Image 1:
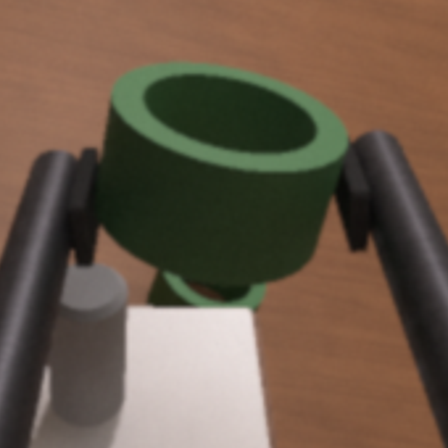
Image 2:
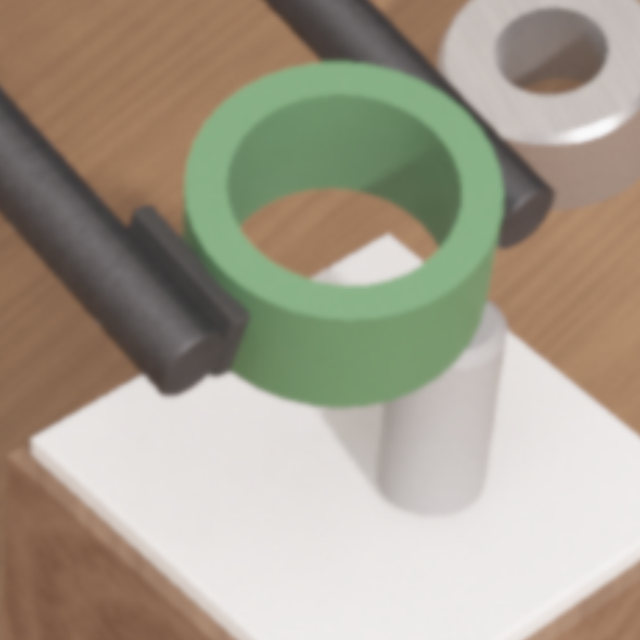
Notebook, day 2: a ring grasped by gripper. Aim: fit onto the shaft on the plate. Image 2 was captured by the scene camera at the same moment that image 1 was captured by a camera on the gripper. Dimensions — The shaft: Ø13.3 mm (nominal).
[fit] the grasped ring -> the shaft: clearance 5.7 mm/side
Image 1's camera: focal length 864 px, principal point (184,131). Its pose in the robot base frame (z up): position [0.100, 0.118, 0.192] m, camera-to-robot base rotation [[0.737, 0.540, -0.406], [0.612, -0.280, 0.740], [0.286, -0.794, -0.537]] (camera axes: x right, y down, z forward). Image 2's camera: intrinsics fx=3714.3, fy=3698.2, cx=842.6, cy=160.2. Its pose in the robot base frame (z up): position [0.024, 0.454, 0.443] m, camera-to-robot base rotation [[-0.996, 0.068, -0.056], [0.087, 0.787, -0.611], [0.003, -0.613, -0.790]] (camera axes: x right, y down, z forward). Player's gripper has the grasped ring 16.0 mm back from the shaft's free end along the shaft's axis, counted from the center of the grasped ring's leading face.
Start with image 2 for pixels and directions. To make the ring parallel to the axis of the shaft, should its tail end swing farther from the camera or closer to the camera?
farther

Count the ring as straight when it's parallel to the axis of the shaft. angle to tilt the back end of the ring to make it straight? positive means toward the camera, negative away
-11.3°

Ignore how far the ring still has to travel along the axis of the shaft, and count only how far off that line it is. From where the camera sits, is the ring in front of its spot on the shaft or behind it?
in front

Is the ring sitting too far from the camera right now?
No

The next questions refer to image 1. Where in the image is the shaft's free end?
(86,285)

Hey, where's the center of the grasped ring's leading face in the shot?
(205,217)

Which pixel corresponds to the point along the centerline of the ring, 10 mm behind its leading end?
(219,158)

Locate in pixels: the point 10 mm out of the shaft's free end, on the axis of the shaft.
(85,237)

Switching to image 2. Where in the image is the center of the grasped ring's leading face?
(334,280)

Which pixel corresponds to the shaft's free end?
(451,319)

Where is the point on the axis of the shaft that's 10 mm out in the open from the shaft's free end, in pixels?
(459,257)

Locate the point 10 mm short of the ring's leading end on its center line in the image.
(340,229)

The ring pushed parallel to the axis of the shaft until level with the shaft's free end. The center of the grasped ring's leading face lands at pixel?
(324,380)

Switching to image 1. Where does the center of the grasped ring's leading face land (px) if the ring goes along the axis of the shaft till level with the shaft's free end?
(198,294)
